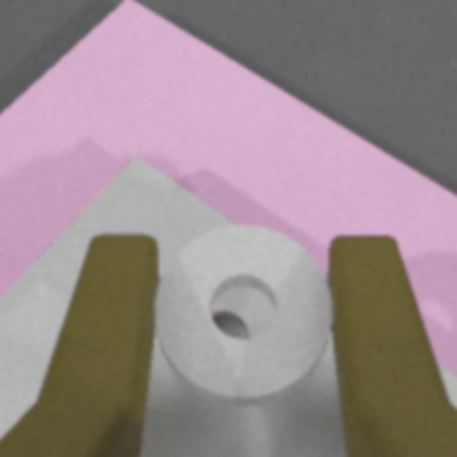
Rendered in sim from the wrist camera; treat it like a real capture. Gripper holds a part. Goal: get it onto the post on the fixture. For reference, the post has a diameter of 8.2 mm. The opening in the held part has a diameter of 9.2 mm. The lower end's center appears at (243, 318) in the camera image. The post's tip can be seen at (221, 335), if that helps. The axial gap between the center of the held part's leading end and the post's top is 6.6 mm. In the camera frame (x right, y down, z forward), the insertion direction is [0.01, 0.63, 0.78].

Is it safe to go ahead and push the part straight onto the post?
No. Move the part 3.3 mm left. Then push it straight on.
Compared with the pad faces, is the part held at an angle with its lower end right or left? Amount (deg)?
0°
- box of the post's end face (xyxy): [199, 314, 242, 356]
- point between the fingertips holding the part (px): (243, 268)
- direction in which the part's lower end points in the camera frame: [0.00, 0.63, 0.78]
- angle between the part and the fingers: 65°
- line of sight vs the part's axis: 22°
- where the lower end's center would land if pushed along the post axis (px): (244, 335)
